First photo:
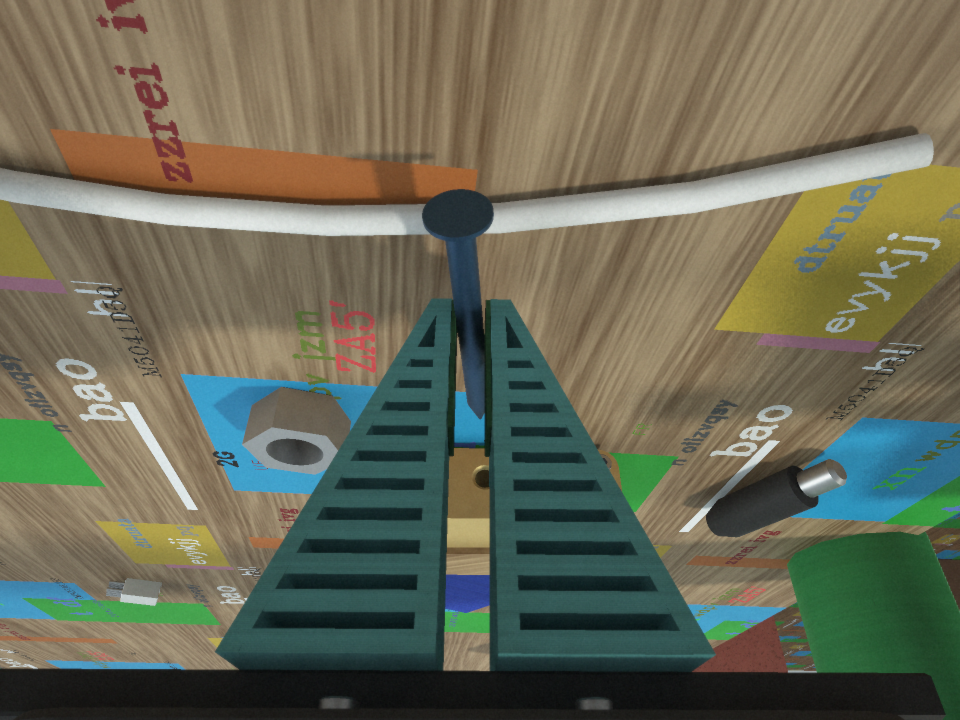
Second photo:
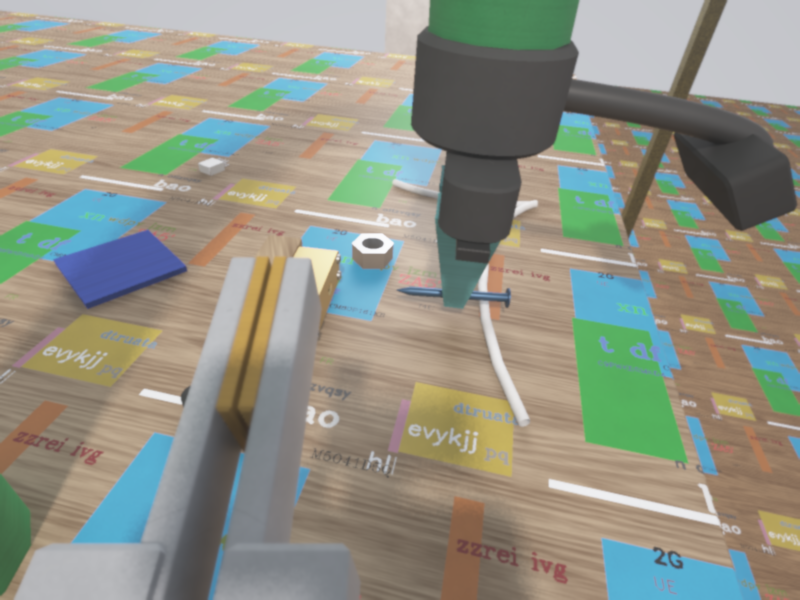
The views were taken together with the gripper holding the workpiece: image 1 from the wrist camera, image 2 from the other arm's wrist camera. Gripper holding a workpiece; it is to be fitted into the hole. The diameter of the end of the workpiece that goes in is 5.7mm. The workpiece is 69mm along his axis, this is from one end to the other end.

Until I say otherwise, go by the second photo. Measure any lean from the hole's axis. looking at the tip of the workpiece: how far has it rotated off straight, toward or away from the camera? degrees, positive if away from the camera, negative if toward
-3°
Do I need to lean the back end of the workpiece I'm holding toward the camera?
Yes.
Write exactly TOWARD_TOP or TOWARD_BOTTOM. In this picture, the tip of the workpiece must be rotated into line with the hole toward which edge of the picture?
TOWARD_TOP
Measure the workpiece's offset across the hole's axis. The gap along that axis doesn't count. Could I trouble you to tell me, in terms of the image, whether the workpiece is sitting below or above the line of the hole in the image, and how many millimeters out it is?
Above, 3.8 mm
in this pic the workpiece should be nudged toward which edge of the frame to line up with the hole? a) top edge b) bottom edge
b
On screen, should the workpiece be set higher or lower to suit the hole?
lower
